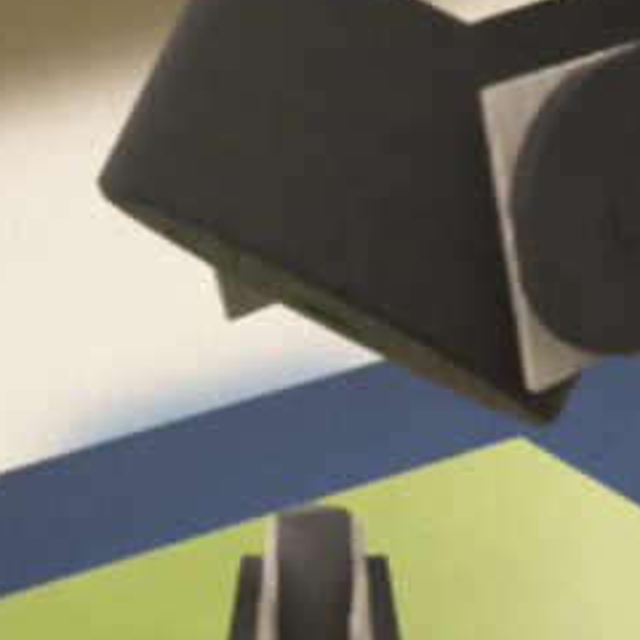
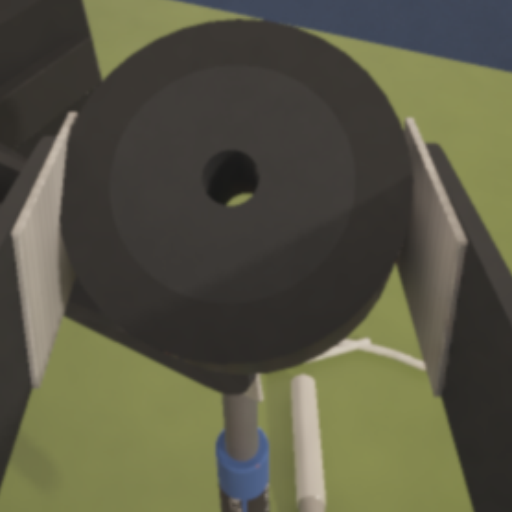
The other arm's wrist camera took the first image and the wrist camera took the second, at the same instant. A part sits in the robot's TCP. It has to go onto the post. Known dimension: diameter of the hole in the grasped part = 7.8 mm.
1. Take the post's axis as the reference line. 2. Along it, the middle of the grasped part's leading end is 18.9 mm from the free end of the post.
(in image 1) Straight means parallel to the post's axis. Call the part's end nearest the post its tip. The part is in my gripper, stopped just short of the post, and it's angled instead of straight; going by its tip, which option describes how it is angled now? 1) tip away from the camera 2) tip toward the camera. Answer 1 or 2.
2
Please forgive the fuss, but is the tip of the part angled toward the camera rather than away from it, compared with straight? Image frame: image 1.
Yes
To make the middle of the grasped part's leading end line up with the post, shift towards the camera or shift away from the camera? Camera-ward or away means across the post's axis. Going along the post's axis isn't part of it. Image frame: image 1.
towards
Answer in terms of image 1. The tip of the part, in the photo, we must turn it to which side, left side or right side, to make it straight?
right
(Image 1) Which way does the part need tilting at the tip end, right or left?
Right
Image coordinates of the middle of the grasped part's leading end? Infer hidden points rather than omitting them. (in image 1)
[323, 313]
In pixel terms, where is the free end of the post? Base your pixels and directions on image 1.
[314, 515]
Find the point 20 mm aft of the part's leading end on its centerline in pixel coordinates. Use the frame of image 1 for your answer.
[422, 121]
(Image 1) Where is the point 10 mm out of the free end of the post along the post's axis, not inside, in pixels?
[314, 414]
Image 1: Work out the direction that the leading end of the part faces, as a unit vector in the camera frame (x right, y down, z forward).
[-0.46, 0.89, 0.06]
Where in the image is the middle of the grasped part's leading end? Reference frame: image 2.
[246, 217]
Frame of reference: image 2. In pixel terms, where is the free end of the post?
[234, 281]
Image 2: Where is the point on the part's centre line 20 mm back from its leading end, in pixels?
[232, 181]
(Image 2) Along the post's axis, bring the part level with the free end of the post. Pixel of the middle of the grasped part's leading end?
[249, 293]
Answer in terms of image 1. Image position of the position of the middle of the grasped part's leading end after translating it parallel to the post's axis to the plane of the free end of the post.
[323, 502]
